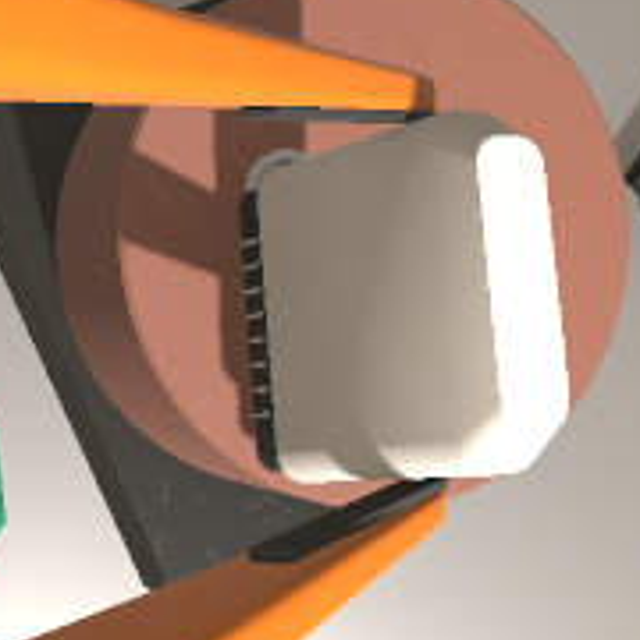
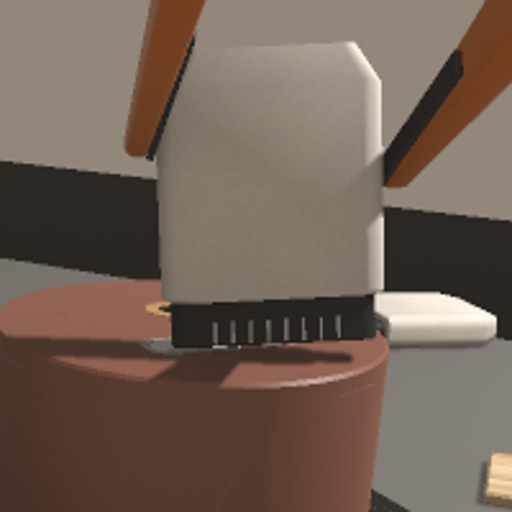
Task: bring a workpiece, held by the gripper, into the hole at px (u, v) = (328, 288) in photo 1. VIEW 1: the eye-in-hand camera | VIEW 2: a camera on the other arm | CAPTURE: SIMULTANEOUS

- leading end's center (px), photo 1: (271, 328)
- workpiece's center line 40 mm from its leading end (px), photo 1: (481, 289)
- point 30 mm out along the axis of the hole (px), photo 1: (438, 282)
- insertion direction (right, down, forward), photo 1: [-0.48, 0.12, 0.87]
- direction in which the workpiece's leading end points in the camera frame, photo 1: [-0.63, 0.20, 0.75]
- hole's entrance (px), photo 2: (237, 340)
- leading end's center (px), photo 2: (273, 342)
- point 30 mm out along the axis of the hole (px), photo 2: (253, 161)
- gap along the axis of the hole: 2.1 mm
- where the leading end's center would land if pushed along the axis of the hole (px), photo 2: (272, 354)
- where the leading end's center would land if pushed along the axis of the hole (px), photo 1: (265, 328)
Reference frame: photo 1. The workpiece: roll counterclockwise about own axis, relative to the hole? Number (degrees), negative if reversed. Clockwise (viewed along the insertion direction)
-22
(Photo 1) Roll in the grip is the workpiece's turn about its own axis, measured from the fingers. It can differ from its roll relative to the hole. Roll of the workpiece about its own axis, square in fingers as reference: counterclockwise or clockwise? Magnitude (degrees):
clockwise, 2°
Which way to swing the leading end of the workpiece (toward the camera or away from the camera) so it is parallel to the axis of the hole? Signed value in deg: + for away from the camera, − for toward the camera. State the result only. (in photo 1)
10
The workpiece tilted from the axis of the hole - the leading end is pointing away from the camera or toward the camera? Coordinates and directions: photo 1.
toward
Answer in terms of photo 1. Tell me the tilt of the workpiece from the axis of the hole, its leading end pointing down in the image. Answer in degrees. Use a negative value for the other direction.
5
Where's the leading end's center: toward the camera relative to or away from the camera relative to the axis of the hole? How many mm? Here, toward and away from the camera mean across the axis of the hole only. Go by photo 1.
toward, 8.0 mm
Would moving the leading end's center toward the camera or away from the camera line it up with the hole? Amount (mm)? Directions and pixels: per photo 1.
away, 8.0 mm
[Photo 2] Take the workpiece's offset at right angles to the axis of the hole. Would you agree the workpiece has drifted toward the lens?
Yes
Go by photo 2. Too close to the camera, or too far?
Too close.
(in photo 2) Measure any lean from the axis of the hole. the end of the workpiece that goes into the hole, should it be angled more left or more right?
left
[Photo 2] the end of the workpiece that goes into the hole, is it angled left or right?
right
